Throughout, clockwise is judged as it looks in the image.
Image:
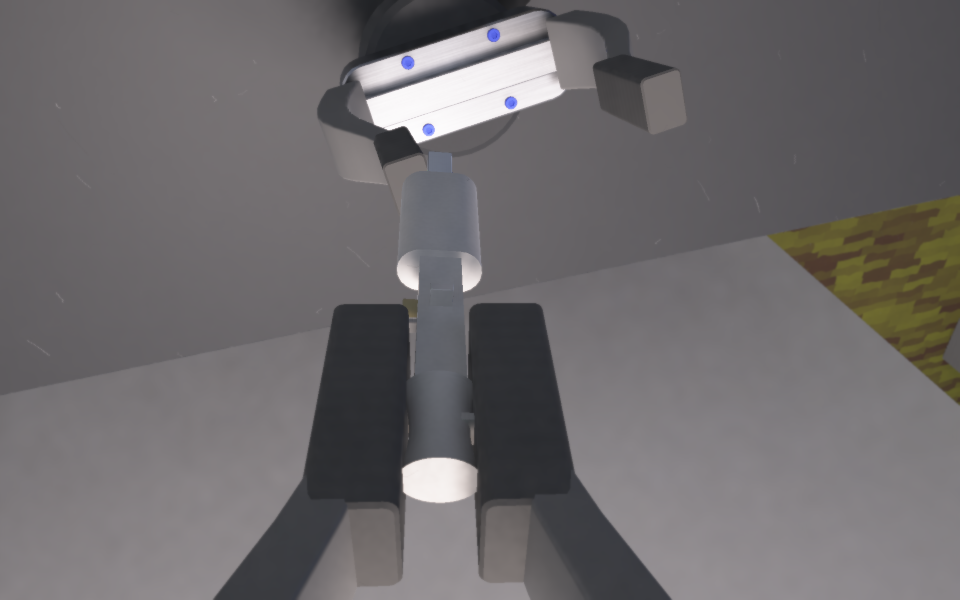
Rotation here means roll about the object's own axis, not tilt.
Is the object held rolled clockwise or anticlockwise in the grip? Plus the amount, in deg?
clockwise, 4.1°
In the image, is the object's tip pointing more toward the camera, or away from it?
away
